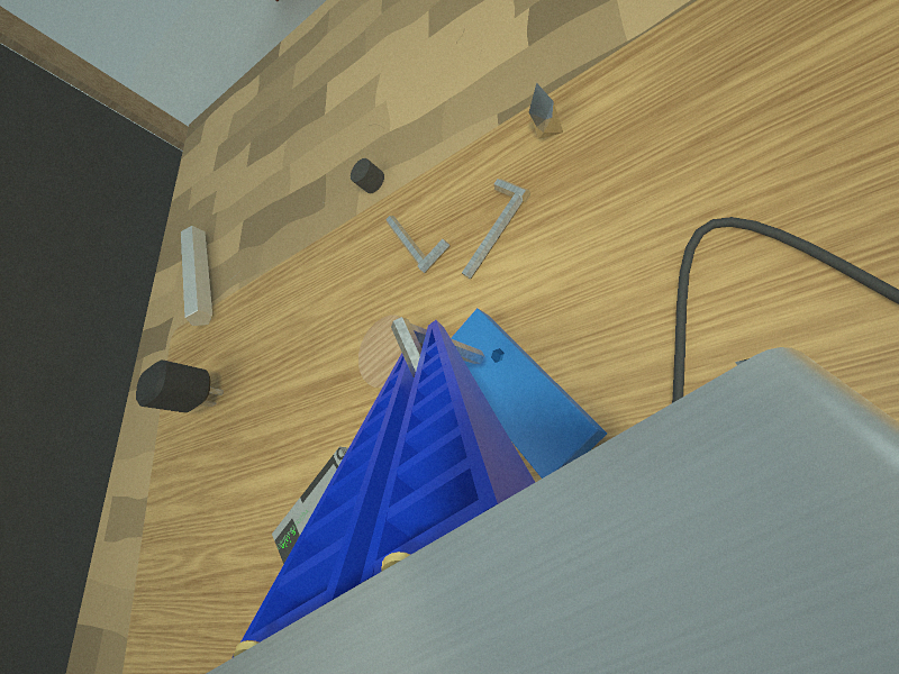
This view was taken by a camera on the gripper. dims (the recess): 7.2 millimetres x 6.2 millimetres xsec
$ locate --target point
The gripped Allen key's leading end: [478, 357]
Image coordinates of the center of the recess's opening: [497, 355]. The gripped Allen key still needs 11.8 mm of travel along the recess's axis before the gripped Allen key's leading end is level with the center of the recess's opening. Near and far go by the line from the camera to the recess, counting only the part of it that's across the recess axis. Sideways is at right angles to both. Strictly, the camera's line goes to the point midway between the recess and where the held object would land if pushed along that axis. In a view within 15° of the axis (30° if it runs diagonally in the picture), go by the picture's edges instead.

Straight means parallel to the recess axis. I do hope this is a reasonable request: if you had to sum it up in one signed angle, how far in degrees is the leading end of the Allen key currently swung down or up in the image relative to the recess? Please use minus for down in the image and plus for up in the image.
+3°
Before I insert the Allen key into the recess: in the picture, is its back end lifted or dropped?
Dropped
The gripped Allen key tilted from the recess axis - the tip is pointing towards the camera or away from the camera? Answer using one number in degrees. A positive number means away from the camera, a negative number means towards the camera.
1
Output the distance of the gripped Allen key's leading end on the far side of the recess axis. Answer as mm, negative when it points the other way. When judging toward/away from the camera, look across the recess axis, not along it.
1
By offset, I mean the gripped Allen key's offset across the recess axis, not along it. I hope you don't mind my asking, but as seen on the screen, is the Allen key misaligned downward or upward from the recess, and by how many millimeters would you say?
Downward, 5 mm
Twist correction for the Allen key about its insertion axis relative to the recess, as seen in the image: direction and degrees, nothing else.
counterclockwise 13°
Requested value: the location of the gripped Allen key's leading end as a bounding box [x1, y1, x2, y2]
[473, 351, 484, 363]
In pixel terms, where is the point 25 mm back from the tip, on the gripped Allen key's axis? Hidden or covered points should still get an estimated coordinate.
[447, 346]
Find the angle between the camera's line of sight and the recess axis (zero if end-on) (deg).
32
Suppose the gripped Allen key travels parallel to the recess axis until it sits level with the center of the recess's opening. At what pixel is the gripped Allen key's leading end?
[491, 363]
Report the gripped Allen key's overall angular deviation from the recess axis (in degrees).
4
